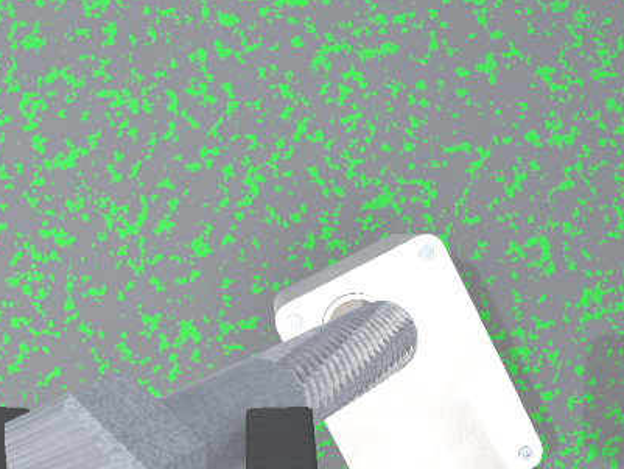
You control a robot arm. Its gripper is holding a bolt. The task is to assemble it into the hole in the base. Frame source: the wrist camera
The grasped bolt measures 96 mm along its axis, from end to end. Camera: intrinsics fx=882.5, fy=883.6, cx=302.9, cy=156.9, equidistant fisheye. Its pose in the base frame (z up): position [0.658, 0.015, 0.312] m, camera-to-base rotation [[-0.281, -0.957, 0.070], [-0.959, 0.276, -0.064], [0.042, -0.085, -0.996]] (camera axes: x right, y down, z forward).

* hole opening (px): (356, 327)
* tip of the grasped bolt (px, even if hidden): (385, 335)
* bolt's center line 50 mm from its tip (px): (260, 404)
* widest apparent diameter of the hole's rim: 58 px
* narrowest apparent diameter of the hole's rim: 57 px
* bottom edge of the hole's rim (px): (356, 356)
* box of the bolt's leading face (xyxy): [354, 302, 416, 368]
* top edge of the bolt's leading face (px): (383, 302)
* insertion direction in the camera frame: [-0.04, 0.08, 1.00]
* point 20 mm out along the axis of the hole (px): (364, 336)

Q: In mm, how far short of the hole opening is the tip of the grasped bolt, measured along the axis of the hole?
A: Unclear when looking along the axis: probably 58 to 83 mm. A side view would settle it.
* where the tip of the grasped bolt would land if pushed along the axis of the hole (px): (356, 310)

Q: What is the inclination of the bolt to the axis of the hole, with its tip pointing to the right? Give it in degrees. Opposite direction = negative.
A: 31

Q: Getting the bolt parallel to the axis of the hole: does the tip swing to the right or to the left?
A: left

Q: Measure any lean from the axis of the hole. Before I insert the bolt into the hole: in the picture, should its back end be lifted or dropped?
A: Lifted

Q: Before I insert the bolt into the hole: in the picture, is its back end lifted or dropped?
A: Dropped

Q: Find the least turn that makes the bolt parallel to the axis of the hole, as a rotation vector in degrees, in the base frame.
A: [32, -2, 0]

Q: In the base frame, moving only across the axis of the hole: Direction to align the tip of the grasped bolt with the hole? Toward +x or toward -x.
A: -x

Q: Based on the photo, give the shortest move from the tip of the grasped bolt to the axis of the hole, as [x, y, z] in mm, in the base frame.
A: [-4.7, 1.2, 0.0]

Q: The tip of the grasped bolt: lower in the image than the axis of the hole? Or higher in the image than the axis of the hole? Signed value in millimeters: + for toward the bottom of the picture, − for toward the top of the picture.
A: -5

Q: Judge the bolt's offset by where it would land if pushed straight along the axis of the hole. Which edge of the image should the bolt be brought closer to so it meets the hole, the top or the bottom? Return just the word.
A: bottom
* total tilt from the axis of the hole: 32 deg
